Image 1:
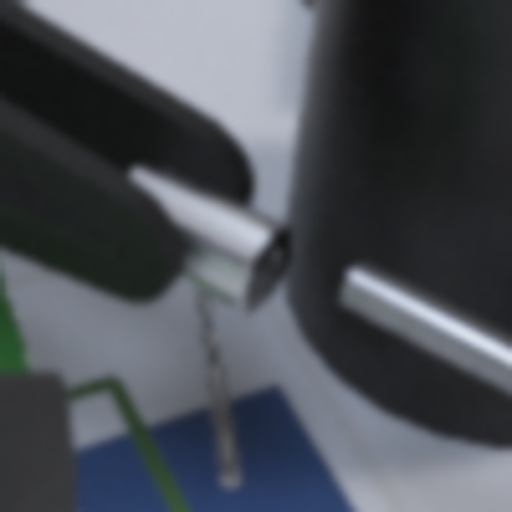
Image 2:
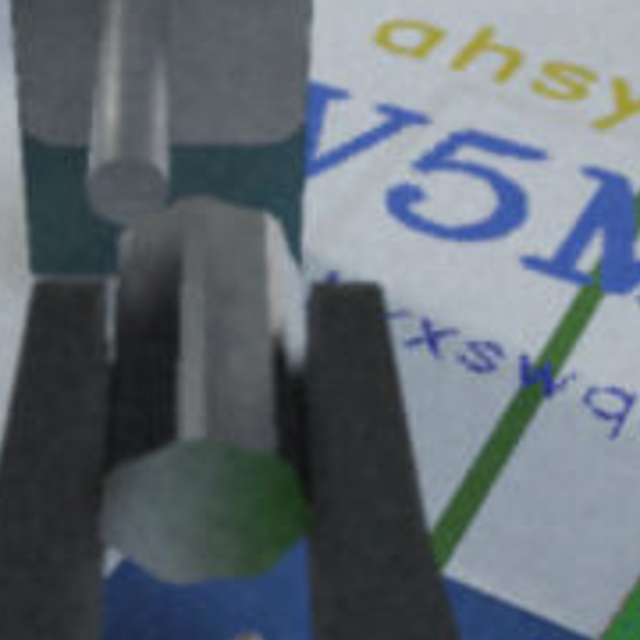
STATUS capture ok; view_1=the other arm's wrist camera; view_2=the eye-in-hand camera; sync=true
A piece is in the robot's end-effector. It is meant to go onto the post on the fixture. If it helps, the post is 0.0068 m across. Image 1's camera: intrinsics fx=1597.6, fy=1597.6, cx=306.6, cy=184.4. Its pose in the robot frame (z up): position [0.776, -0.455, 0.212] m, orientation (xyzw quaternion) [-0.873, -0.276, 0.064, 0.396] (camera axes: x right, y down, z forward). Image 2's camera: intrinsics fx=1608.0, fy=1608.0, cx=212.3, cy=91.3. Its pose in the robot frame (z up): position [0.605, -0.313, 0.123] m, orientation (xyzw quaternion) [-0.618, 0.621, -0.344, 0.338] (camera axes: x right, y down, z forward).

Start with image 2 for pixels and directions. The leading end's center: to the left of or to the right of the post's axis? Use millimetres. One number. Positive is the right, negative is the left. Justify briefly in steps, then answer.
Leading end at (205, 266), post at (127, 190)
Gap along the axis ≈ 10.8 mm
Pushed straight on, it lands at (203, 183)
Its miss has a component of 75.5 px to the right
Scale that way ≈ 12.21 px/mm
Offset = 75.5 / 12.21 = 6.2 mm
=> 6.2

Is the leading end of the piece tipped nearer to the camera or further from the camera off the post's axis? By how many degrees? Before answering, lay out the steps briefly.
Leading end at (205, 266)
20 mm back along its center line: (204, 467)
If it were straight, that would be at (210, 456)
The difference has a component of 10.6 px further from the camera
At about 10.97 px/mm, that's 10.6 / 10.97 = 1.0 mm
Its rear end leans asin(1.0 / 20) = 3° that way, so its leading end points nearer to the camera
=> nearer, 3 degrees

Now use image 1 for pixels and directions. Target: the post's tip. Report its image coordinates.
(353, 282)

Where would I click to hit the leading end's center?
(268, 270)

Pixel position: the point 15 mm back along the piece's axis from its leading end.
(184, 228)

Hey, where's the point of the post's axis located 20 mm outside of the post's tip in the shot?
(238, 222)

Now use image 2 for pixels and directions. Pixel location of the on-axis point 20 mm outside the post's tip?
(120, 354)

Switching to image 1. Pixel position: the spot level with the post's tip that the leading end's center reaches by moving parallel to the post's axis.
(332, 304)
